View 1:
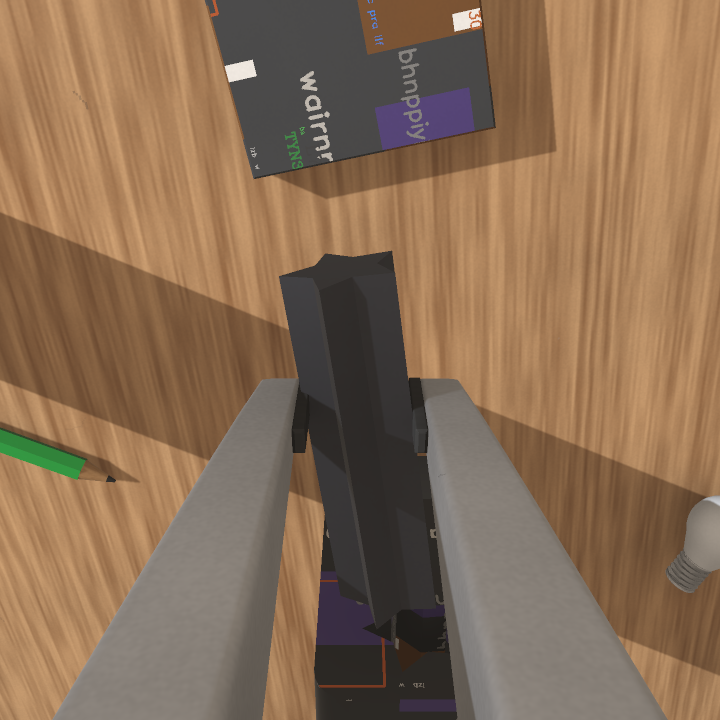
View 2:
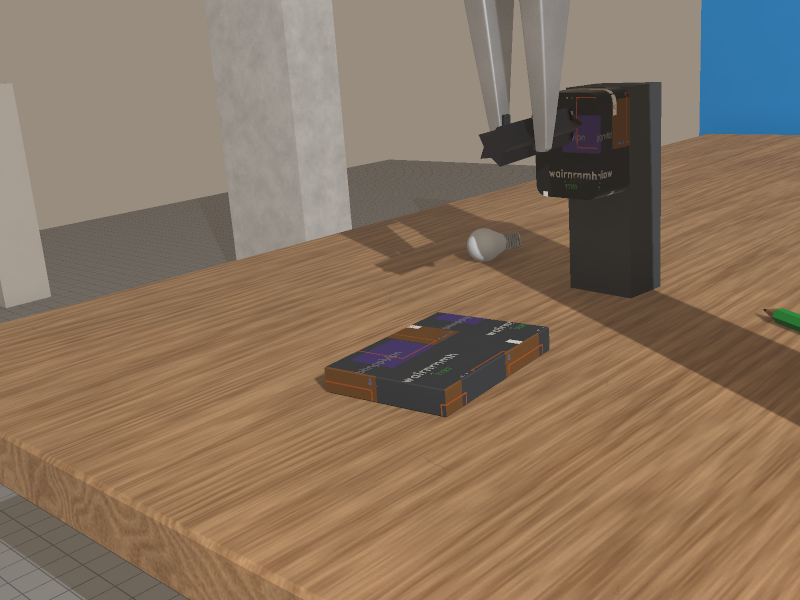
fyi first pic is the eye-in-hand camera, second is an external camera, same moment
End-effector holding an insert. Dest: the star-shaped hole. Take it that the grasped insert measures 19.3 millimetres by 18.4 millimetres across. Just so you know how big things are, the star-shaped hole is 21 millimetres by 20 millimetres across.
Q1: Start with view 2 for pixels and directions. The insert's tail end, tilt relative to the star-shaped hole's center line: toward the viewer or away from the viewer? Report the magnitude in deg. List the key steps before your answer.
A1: If it were straight, the insert would be seen about 39° from end-on
It's seen about 31° from end-on
Its tail end leans 39 - 31 = 8° toward the viewer, so its tip points away from the viewer
=> Toward, 8°
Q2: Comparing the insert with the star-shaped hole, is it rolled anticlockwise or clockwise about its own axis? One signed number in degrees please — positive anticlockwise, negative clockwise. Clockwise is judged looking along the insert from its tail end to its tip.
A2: 0
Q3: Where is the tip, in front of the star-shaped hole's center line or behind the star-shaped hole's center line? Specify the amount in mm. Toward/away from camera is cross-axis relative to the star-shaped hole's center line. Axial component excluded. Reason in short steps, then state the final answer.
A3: View 2: tip at [562, 125], star-shaped hole at [566, 123]
View 1: tip at [391, 590], star-shaped hole at [416, 628]
Let g be the gap along the axis, d the offset away from view 2's camera, and s the offset downward in view 2
s ≈ 1.1 mm
In view 2 it looks 2.1 mm out along the axis: 0.62 g + 0.78 d = 2.1
In view 1 it looks -5.2 mm across the axis (right is positive): 0.97 d - 0.26 s = -5.2
Solving: g = 9.8 mm, d = -5.1 mm
=> In front, 5.1 mm
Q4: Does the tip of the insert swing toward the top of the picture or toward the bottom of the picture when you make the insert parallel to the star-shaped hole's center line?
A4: Down
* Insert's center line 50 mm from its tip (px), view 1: [356, 361]
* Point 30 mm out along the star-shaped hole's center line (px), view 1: [422, 510]
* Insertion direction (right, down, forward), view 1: [0.00, 0.89, 0.45]
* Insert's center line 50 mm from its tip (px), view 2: [511, 141]
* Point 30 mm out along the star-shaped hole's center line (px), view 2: [531, 129]
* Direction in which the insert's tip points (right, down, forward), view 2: [0.64, -0.29, 0.71]
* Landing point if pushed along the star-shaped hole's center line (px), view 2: [574, 123]
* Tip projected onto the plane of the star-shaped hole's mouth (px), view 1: [390, 627]
